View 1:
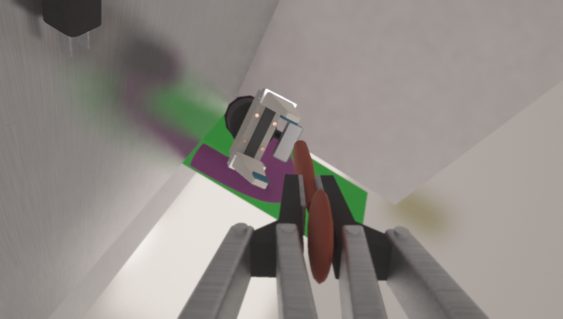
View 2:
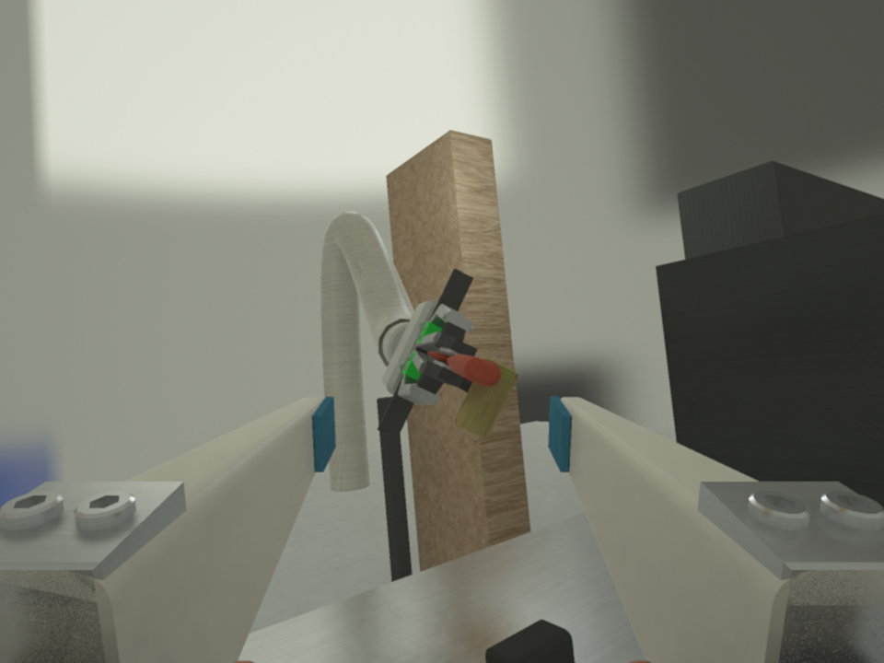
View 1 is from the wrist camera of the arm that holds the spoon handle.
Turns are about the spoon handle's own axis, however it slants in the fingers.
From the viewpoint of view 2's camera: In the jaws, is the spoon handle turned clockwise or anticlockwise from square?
Anticlockwise

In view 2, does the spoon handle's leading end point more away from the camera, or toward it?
Toward

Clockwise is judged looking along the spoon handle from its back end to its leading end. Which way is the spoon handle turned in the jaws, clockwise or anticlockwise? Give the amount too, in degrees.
Clockwise, 6 degrees
